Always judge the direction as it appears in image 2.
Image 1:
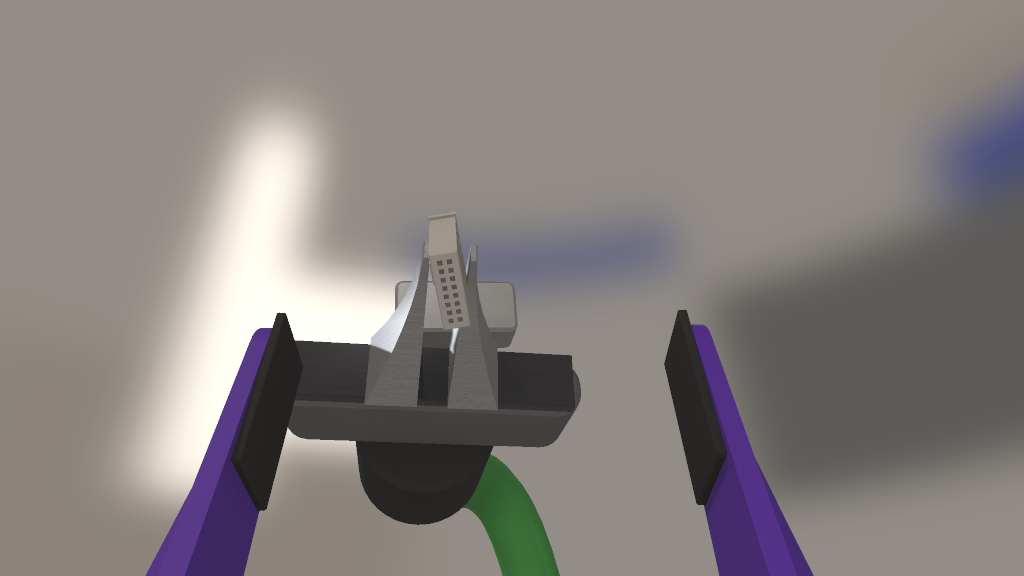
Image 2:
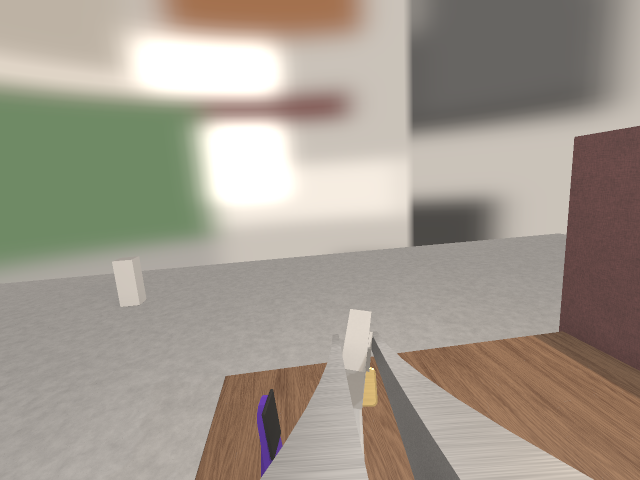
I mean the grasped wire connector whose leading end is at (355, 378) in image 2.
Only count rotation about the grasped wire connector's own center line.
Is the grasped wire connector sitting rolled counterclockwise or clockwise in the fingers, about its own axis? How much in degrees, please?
14 degrees clockwise
